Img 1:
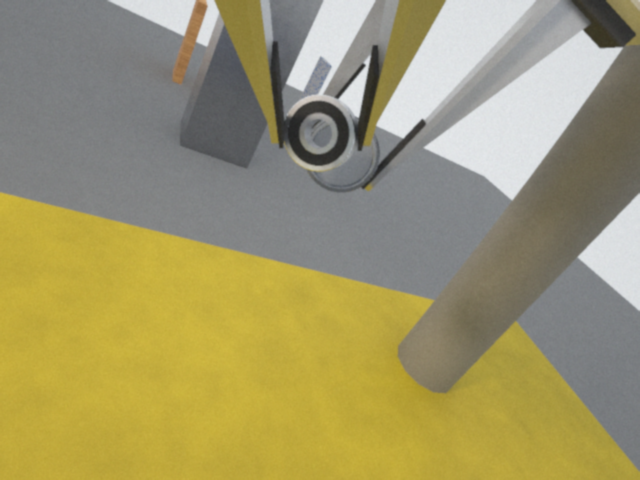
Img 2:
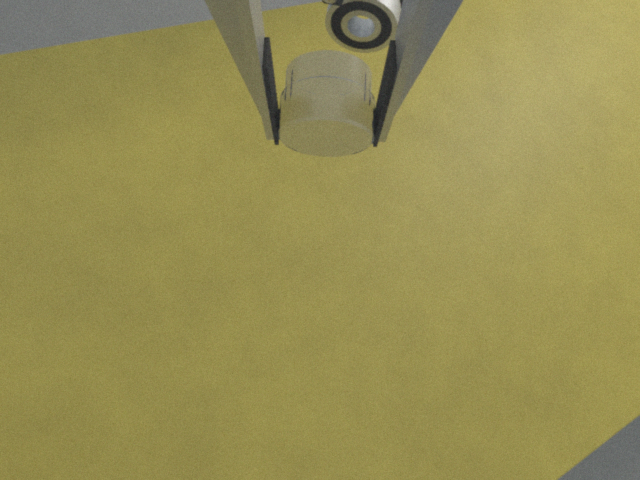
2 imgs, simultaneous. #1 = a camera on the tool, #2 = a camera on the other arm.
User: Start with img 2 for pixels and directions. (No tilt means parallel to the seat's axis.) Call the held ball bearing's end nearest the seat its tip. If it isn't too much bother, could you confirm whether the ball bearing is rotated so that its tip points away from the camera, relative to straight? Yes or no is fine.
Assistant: No
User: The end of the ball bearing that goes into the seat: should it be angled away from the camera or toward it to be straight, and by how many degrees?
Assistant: Away from the camera, 7°
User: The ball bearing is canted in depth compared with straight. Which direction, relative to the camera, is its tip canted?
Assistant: Toward the camera
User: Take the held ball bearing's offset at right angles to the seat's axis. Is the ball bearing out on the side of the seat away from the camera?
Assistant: No
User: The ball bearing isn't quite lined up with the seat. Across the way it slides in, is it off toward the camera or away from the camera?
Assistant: toward
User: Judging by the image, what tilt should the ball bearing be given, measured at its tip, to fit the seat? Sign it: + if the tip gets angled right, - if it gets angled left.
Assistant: 8°
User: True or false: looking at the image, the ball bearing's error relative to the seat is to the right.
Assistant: True
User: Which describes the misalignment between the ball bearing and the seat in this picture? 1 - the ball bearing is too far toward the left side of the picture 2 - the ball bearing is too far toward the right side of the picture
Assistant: 2
